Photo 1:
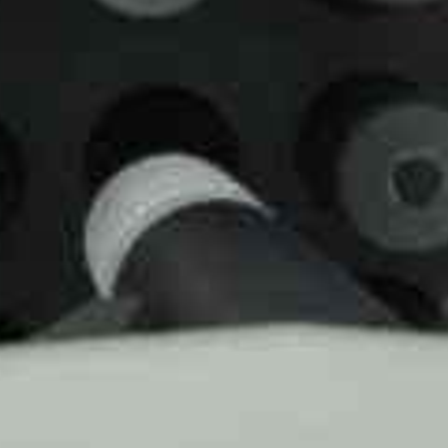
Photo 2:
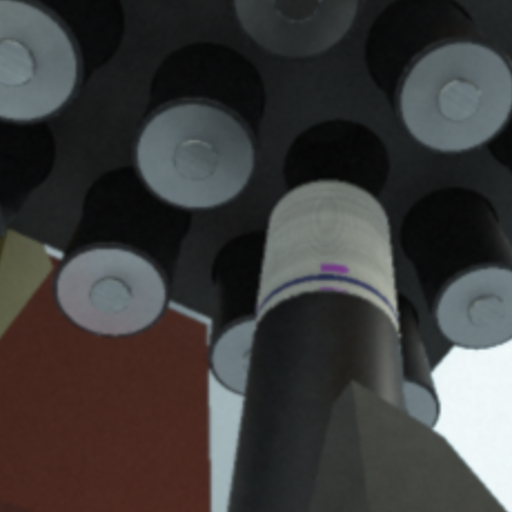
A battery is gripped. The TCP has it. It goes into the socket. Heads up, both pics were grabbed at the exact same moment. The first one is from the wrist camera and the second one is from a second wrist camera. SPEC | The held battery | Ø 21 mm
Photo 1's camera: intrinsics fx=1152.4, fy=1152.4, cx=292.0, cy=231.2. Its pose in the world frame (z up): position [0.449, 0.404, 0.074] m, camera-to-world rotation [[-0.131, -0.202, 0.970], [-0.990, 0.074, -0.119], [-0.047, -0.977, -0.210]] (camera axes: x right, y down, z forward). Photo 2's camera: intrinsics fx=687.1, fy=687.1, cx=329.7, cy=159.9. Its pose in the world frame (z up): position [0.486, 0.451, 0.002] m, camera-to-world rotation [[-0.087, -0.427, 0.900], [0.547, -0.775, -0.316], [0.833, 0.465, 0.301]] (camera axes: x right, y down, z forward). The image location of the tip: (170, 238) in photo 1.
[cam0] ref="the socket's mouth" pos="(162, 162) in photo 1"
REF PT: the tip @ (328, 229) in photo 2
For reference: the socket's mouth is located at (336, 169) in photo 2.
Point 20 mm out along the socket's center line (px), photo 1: (165, 184)
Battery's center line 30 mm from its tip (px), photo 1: (219, 305)
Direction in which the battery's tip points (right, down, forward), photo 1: [-0.26, -0.22, 0.94]
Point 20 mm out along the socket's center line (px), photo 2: (346, 214)
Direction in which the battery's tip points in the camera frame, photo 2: [0.01, -0.51, 0.86]
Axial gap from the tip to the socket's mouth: 30 mm
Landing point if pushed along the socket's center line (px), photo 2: (316, 157)
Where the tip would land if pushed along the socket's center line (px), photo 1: (164, 196)
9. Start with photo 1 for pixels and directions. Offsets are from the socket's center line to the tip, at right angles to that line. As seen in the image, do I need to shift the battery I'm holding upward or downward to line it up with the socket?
upward
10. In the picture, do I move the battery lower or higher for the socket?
Move it higher in the picture.
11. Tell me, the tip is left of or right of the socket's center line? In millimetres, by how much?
0 mm
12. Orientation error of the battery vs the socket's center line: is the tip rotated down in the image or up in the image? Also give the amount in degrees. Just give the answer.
Up, 1 degree
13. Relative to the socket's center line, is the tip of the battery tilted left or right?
Left
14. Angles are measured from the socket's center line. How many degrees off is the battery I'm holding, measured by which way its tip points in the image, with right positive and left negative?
-8°
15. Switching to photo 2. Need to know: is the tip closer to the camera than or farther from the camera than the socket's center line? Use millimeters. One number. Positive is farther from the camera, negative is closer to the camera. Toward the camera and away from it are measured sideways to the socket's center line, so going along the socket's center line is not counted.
-4
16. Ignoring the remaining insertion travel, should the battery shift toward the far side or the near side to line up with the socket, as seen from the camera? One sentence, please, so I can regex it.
It should shift toward the far side.
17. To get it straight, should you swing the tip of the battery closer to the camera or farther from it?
farther
